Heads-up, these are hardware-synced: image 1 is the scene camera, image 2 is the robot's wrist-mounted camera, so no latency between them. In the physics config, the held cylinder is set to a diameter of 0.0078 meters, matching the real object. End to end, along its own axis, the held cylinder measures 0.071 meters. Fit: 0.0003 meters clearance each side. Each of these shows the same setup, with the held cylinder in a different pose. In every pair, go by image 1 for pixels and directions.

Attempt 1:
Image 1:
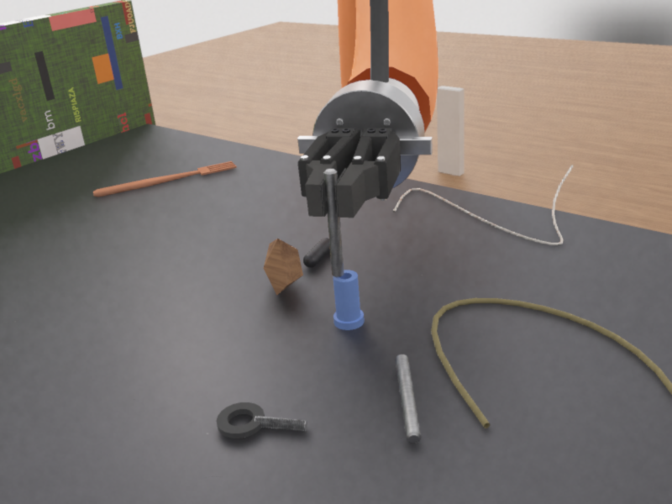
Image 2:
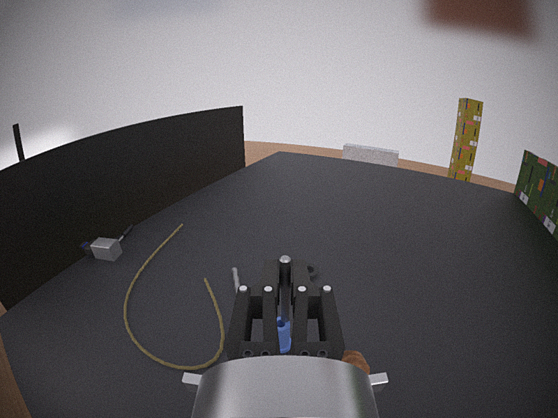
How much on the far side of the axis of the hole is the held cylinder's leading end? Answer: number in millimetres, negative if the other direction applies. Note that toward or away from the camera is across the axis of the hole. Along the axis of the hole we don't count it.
-1.8
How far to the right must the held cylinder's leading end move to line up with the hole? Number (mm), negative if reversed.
4.5
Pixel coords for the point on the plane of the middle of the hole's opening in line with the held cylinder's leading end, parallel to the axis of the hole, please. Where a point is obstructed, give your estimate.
(338, 277)
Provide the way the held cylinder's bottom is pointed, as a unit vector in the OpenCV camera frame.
[0.07, 0.91, 0.42]

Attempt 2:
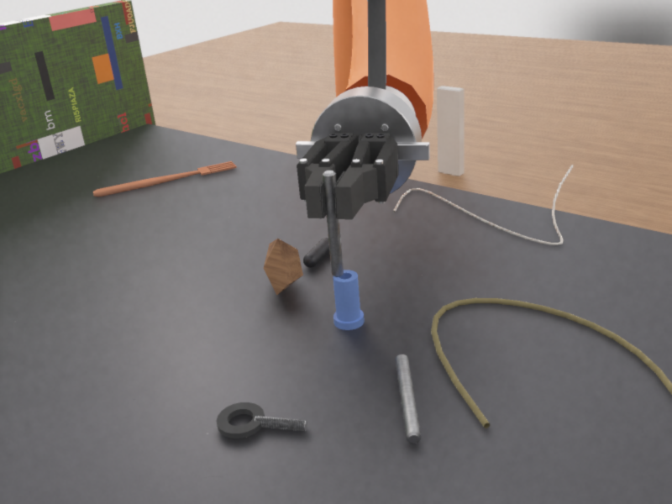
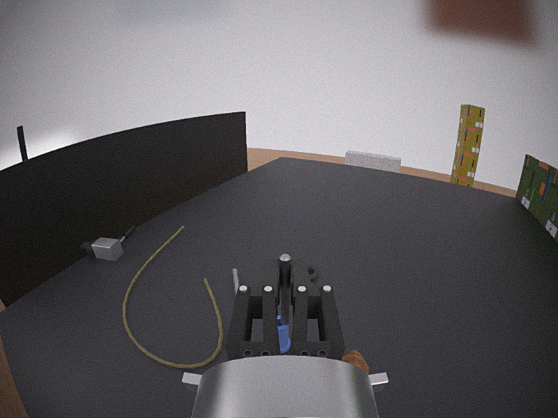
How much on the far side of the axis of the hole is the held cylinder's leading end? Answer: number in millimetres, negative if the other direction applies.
1.7
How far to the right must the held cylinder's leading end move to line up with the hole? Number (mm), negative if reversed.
4.7
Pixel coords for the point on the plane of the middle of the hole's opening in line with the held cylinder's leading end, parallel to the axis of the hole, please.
(337, 275)
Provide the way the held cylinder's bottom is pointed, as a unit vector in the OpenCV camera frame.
[0.08, 0.89, 0.45]
